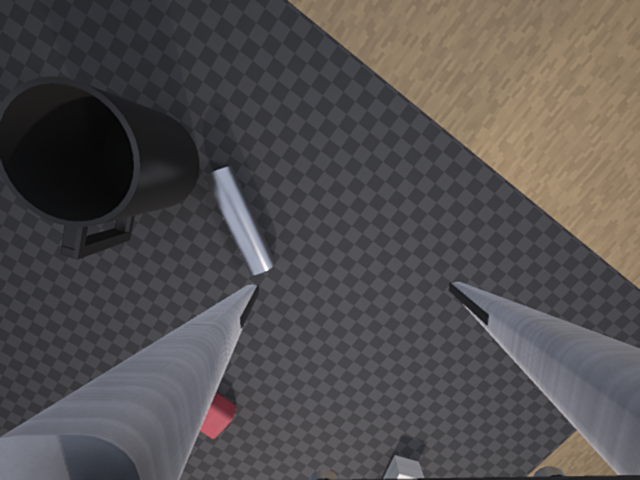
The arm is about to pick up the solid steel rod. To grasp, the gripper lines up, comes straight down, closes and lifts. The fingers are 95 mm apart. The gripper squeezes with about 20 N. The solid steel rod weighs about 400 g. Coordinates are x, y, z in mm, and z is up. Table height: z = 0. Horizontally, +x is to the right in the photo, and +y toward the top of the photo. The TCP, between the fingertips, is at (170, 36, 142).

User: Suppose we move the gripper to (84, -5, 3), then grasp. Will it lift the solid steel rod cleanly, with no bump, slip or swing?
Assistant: No.
